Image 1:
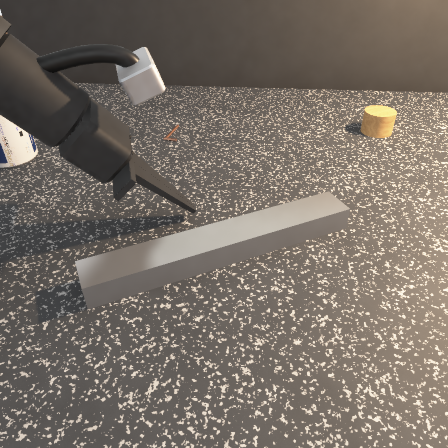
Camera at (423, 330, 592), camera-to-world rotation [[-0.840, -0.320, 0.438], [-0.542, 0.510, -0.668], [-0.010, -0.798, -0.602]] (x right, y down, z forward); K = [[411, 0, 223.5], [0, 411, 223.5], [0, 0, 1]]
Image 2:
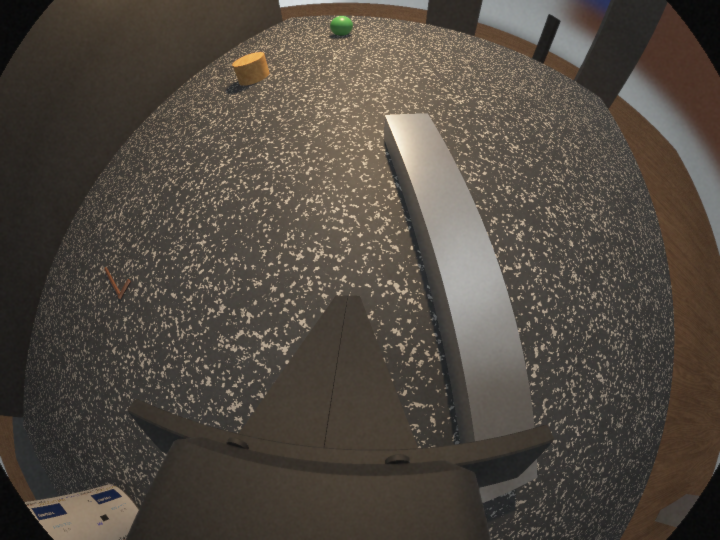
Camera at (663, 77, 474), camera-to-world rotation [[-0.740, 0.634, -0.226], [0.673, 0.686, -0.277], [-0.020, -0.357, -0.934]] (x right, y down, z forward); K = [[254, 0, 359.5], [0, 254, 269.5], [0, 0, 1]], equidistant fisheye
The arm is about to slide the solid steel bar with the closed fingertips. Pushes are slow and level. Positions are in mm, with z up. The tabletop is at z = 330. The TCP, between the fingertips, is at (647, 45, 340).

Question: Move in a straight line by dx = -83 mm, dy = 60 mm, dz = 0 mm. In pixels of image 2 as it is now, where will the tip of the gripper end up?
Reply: (511, 276)

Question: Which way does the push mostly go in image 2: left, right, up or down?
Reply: right

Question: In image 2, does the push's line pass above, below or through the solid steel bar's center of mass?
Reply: Below it

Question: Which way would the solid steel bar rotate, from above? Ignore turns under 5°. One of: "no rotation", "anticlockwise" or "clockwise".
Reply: anticlockwise
